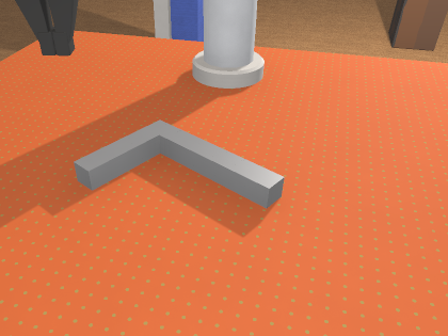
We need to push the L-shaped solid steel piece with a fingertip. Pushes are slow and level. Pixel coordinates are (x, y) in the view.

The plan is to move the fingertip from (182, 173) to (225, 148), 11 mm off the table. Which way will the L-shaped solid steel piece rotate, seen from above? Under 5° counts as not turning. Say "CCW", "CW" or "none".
CCW
